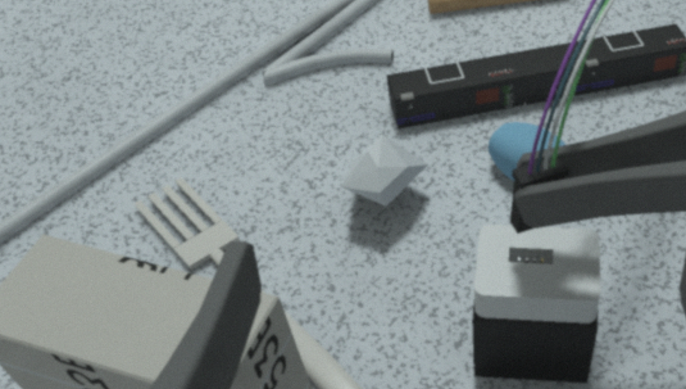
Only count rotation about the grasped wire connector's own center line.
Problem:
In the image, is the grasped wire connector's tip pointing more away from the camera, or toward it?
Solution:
away
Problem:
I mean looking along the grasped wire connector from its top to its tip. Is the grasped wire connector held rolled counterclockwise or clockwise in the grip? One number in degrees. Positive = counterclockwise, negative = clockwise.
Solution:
28
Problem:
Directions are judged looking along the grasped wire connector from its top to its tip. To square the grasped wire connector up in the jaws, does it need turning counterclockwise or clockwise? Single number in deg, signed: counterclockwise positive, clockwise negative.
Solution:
-28
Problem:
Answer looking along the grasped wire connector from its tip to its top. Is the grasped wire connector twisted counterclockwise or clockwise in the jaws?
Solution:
clockwise
